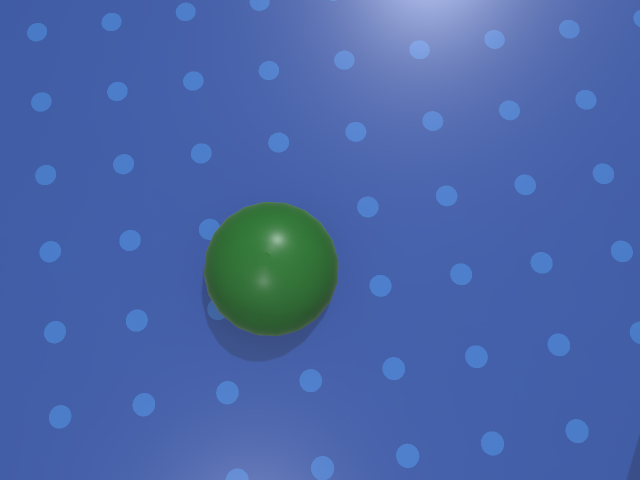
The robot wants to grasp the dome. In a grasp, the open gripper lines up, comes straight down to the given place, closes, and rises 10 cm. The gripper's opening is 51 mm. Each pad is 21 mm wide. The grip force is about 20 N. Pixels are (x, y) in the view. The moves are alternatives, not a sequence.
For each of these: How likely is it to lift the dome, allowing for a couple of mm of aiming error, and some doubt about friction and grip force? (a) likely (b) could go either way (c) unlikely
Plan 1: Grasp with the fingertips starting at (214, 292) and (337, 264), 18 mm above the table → c
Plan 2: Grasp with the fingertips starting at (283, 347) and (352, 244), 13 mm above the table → c
